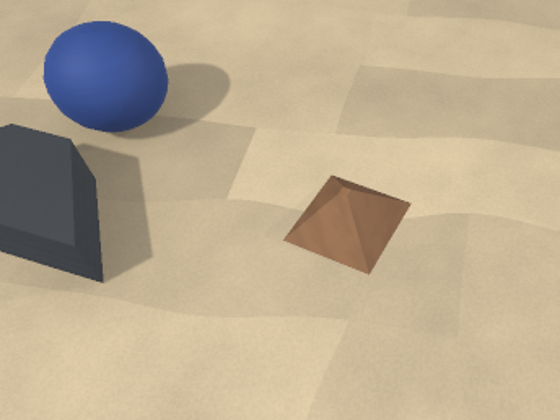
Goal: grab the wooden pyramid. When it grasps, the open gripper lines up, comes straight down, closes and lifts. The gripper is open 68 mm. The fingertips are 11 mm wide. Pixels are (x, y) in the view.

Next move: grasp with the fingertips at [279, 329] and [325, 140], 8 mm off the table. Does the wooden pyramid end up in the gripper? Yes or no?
No
